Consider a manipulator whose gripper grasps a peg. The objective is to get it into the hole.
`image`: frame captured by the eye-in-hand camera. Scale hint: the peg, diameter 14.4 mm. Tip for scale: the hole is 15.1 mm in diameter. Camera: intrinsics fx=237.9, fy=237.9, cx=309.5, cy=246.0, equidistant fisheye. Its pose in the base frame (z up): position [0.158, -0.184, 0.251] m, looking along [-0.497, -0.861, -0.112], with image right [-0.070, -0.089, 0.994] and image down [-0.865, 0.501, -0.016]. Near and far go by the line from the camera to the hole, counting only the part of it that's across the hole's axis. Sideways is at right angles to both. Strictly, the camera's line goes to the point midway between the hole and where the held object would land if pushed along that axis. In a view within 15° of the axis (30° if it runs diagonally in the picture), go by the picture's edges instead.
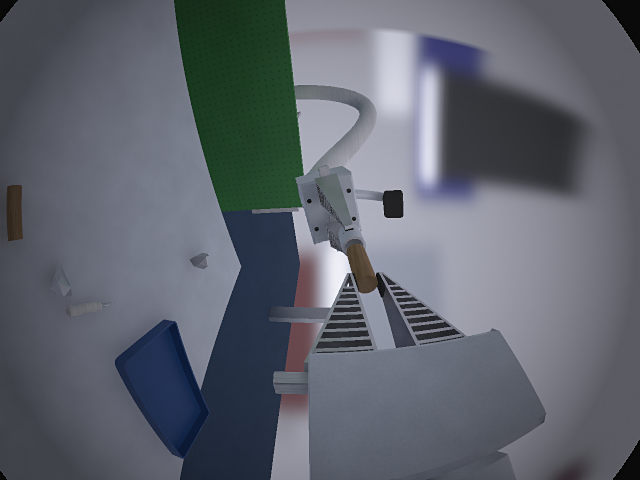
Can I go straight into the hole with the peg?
Yes. It's lined up and straight, so push it straight in.

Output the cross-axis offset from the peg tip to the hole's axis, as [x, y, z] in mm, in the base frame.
[0.0, 0.0, 0.0]

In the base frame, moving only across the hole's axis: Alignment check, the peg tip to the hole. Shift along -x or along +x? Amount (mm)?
0.0 mm

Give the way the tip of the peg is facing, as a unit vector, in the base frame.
[0.00, -0.99, -0.10]

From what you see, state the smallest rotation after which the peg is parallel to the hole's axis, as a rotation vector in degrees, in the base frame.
[0, 0, 0]
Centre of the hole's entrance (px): [354, 247]
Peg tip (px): [355, 252]
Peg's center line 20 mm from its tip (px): [361, 267]
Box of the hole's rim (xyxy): [344, 238, 363, 255]
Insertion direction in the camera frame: [-0.01, -0.50, 0.87]
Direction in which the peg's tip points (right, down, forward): [-0.01, -0.50, 0.87]
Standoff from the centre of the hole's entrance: 7.2 mm
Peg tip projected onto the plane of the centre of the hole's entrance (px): [354, 247]
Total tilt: 0°
